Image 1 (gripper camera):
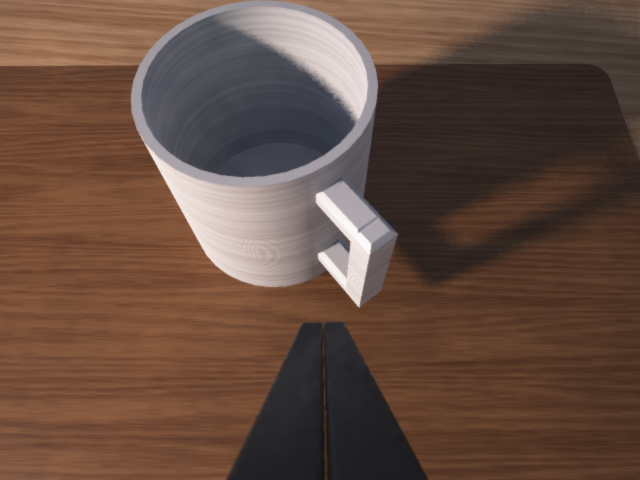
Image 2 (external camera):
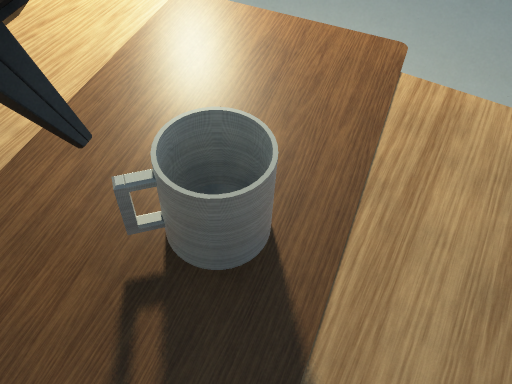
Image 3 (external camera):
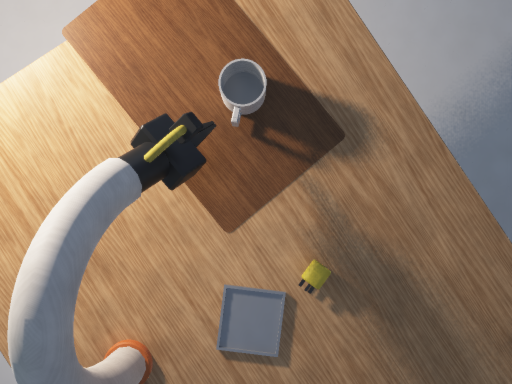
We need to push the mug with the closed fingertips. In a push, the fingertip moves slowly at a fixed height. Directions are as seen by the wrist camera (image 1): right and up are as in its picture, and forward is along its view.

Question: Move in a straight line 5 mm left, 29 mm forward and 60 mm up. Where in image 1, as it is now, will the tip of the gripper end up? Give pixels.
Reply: (307, 137)

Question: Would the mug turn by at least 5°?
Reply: Yes

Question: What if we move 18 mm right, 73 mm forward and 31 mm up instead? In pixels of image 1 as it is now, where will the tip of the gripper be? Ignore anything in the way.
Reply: (364, 225)

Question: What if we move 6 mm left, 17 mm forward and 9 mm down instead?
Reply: (302, 348)
